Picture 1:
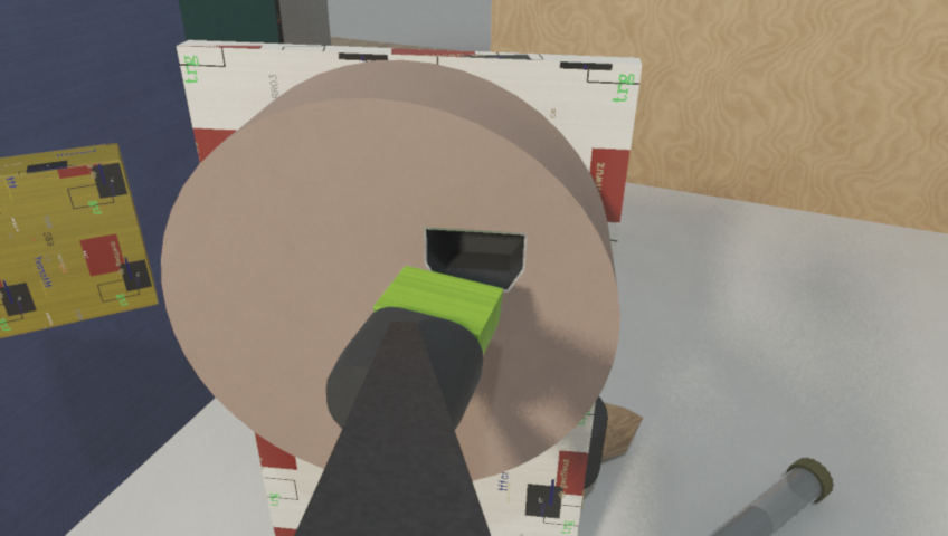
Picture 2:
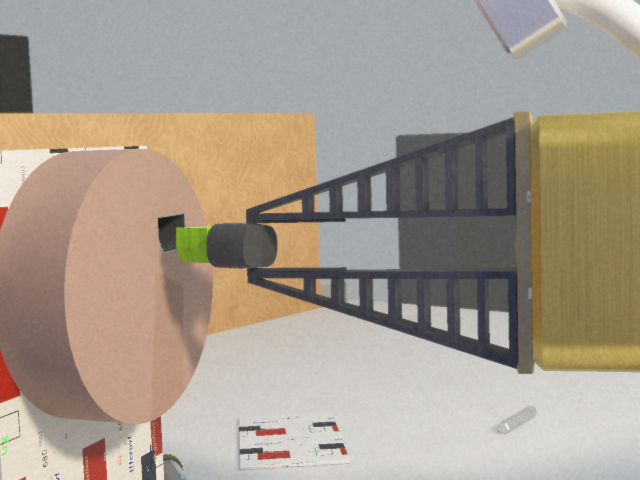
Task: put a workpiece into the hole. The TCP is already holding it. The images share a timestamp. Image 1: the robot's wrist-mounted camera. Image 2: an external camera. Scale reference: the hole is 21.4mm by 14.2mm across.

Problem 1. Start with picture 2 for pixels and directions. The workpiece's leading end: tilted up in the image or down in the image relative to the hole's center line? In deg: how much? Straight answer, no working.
up, 1 degree
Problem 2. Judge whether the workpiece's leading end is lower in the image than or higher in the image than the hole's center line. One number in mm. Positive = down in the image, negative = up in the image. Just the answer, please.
4.5
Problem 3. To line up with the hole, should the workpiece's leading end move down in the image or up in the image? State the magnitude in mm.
up, 4.5 mm
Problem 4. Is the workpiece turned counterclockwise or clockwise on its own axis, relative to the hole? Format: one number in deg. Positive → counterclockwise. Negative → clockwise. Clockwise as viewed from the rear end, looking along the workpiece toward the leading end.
-4
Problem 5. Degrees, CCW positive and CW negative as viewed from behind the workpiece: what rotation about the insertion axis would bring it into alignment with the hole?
4°
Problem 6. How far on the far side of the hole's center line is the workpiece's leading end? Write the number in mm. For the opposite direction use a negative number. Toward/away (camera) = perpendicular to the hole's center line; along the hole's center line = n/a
-3.1
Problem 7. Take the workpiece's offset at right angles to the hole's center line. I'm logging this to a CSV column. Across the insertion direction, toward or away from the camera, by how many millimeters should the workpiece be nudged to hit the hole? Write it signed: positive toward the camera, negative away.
-3.1
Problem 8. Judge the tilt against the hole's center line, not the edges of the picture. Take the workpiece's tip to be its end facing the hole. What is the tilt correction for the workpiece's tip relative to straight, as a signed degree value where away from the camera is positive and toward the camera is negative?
-11°
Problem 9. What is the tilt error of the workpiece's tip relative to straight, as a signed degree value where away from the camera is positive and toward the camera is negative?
+11°
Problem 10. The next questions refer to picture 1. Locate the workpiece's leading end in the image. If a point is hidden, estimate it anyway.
(451, 304)
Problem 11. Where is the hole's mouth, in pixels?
(474, 260)
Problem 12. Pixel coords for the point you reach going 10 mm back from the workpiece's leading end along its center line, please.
(435, 330)
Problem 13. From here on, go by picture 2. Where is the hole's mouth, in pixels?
(172, 233)
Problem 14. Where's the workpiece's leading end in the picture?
(193, 244)
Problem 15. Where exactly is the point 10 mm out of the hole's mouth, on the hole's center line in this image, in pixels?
(193, 233)
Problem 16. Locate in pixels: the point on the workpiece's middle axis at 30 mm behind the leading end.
(251, 246)
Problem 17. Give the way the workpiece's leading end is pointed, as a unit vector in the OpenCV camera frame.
[-0.83, -0.03, 0.55]
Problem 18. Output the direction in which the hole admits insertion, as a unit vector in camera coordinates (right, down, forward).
[-0.92, -0.01, 0.38]
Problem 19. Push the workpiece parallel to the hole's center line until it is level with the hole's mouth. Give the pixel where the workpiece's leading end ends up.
(168, 243)
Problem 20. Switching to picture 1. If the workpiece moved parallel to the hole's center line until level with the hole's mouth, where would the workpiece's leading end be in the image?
(458, 275)
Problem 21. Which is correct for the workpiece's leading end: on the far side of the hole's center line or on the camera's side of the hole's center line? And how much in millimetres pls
far side, 4.7 mm
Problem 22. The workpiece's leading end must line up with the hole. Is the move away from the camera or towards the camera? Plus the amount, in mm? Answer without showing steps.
towards, 4.7 mm
